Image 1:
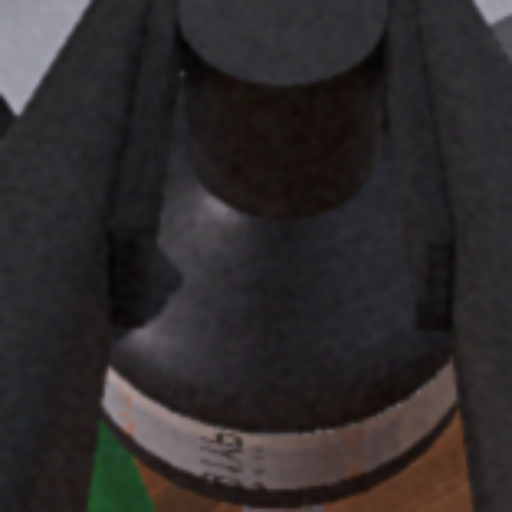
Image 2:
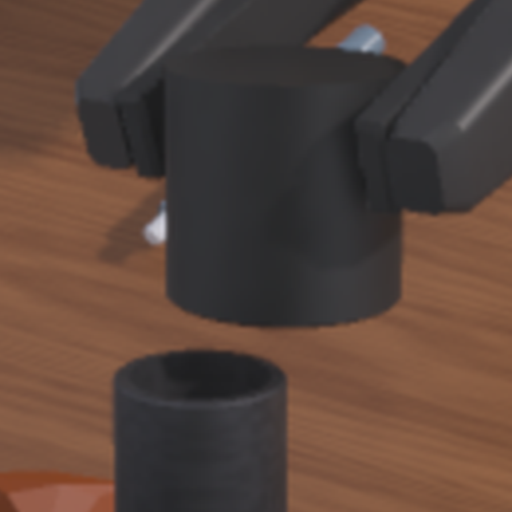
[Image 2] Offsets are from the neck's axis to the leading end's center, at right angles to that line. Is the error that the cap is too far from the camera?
Yes
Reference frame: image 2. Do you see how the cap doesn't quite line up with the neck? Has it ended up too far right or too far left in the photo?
It's ended up too far right.
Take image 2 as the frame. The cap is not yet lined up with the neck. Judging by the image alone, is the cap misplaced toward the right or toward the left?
Toward the right
